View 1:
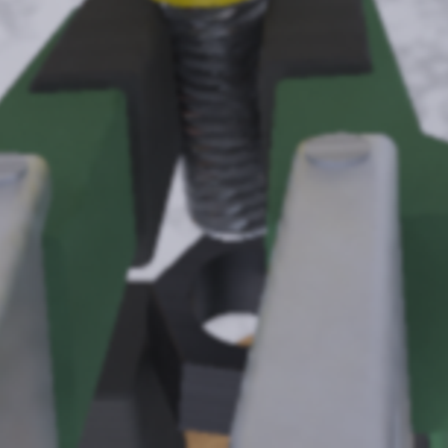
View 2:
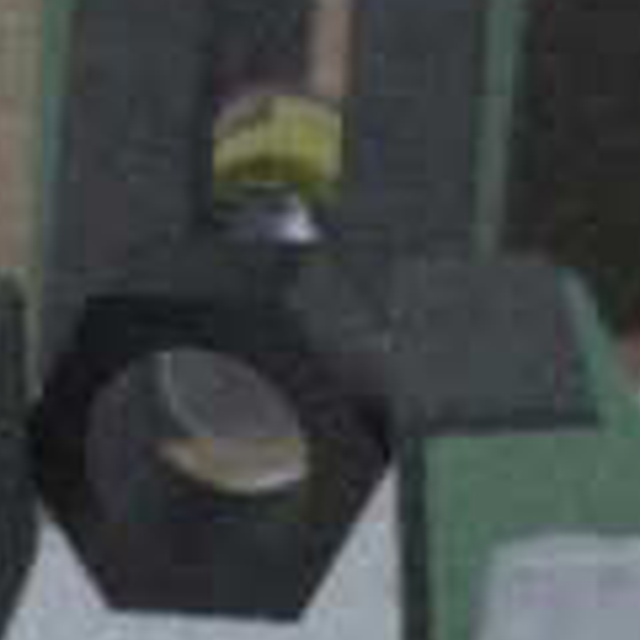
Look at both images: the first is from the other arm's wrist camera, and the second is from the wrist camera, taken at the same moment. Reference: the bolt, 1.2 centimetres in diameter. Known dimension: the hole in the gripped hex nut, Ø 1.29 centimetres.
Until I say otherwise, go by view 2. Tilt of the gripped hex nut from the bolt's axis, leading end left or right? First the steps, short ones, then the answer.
Leading end at x=238, y=388
10 mm back along its center line: x=196, y=457
If it were straight, that would be at x=227, y=445
The difference has a component of 28.1 px left
At about 17.77 px/mm, that's 28.1 / 17.77 = 1.6 mm
Its rear end leans asin(1.6 / 10) = 9° that way, so its leading end points right
=> right
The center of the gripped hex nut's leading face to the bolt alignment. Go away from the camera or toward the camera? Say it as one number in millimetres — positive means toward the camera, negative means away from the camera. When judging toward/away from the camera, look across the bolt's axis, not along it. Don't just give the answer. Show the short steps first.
View 2: leading end at x=238, y=388, bolt at x=249, y=366
View 1: leading end at x=247, y=295, bolt at x=240, y=204
Let g be the gap along the axis, d the offset away from view 2's camera, and s the offset to the right in view 2
s ≈ -0.4 mm
In view 2 it looks 1.4 mm out along the axis: 0.31 g + 0.95 d = 1.4
In view 1 it looks 9.5 mm out along the axis: 0.78 g - 0.62 d = 9.5
Solving: g = 10.6 mm, d = -2.0 mm
=> -2.0
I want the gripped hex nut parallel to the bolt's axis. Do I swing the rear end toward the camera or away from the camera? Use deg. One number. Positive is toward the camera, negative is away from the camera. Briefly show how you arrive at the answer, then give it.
Leading end at x=238, y=388
10 mm back along its center line: x=196, y=457
If it were straight, that would be at x=227, y=445
The difference has a component of 18.7 px away from the camera
At about 17.29 px/mm, that's 18.7 / 17.29 = 1.1 mm
Its rear end leans asin(1.1 / 10) = 6° that way, so its leading end points toward the camera
=> +6
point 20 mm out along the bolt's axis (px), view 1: x=258, y=348
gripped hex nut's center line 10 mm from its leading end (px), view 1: x=241, y=359
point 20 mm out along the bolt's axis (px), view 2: x=229, y=475
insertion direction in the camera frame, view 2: [0.02, -0.08, 1.00]
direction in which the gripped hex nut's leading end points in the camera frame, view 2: [0.19, -0.16, 0.97]
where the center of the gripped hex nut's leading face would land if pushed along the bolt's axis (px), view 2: x=248, y=336
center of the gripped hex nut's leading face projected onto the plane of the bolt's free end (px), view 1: x=238, y=216
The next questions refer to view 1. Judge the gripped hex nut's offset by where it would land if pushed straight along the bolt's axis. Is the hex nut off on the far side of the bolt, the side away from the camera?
No
